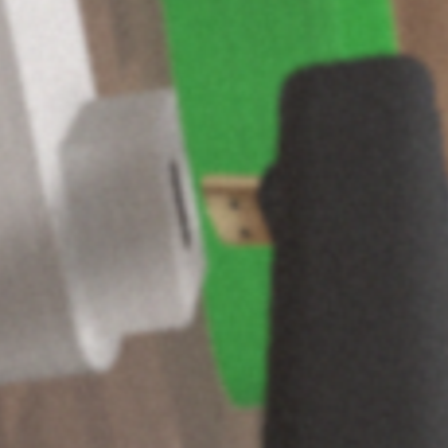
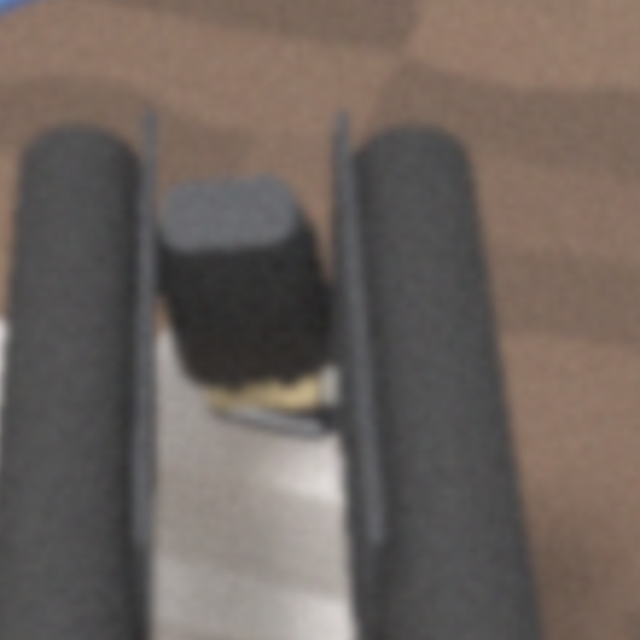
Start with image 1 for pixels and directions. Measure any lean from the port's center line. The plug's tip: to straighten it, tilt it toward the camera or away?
Toward, by 21°.
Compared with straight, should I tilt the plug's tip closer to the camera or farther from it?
Closer to the camera.
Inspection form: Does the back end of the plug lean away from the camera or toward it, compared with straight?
The back end leans 21° toward the camera.
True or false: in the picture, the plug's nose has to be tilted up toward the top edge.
False
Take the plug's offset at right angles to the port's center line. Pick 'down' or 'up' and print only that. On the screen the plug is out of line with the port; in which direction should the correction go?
up
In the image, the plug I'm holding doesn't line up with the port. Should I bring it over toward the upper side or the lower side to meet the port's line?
upper
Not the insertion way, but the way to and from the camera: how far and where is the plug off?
2.3 mm too close to the camera
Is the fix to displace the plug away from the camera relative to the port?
Yes
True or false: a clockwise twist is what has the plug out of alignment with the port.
False
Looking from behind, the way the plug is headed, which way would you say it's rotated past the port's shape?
Counterclockwise.
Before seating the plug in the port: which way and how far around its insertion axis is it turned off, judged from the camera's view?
counterclockwise 18°
